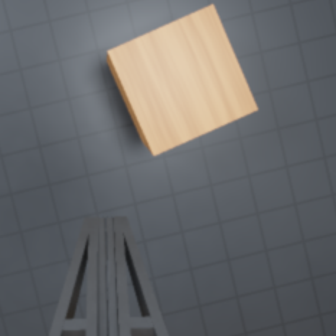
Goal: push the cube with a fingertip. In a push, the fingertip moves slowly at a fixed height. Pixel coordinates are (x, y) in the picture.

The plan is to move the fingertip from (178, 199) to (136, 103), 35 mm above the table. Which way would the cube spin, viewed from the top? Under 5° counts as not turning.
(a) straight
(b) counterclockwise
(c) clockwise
c
